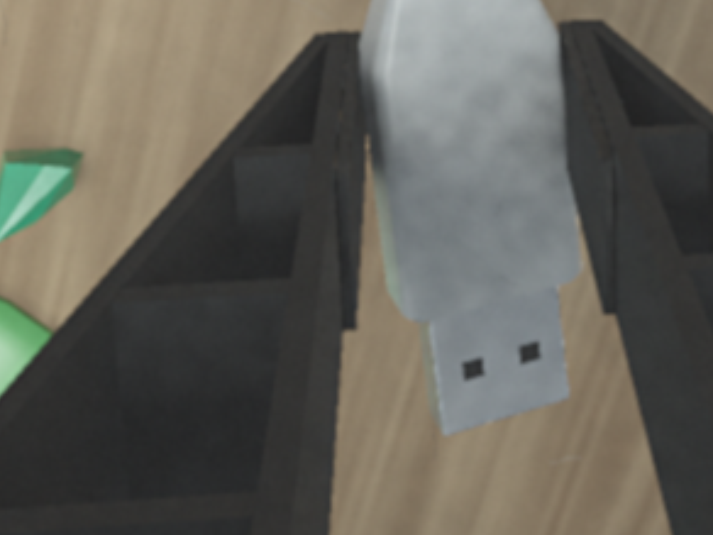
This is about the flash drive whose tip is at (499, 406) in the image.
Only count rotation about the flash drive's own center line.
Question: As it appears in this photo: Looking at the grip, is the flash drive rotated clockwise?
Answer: no

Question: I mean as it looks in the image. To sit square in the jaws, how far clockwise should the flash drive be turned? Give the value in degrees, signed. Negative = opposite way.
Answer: 15.9

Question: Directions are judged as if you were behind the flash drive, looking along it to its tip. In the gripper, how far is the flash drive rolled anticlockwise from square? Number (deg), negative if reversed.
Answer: 15.9
